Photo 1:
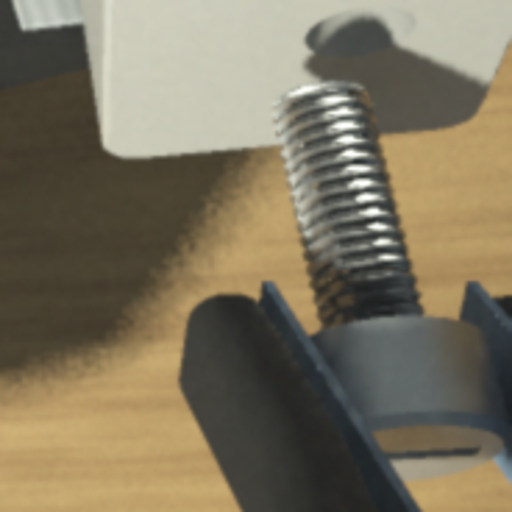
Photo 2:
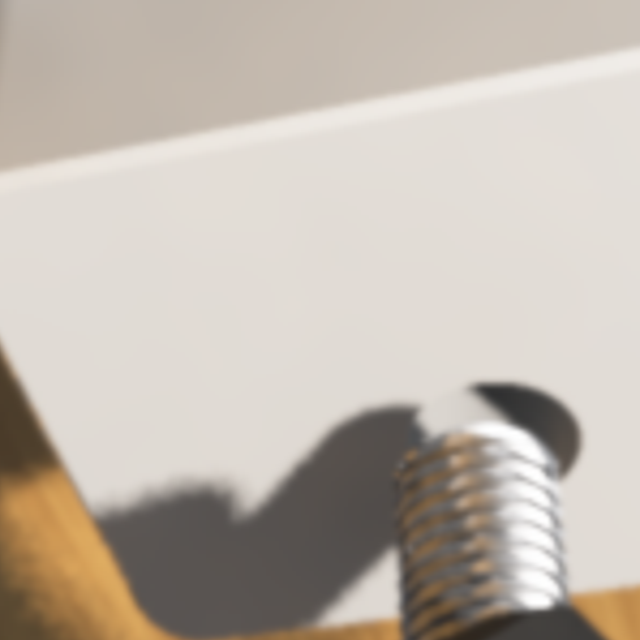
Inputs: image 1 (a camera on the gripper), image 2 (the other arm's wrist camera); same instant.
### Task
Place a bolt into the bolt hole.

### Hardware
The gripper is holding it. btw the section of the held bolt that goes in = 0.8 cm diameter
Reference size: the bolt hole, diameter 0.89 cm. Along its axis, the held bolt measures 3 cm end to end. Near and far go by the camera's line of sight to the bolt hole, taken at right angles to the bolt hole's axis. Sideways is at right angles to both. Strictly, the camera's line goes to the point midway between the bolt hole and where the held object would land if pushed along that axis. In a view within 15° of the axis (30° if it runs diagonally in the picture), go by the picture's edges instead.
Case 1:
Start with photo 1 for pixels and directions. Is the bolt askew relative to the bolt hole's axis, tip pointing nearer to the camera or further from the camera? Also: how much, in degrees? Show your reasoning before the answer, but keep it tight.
If it were straight, the bolt would be seen about 66° from end-on
It's seen about 63° from end-on
Its back end leans 66 - 63 = 3° nearer to the camera, so its tip points further from the camera
Answer: 3 degrees further
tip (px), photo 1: (319, 101)
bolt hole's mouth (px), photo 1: (359, 32)
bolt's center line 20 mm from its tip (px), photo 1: (373, 327)
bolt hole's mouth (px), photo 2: (494, 445)
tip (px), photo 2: (475, 477)
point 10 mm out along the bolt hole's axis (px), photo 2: (495, 600)
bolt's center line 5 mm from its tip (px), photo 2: (481, 558)
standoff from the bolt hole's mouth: 6.0 mm
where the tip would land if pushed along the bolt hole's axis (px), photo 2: (475, 383)
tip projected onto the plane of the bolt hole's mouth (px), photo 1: (304, 38)
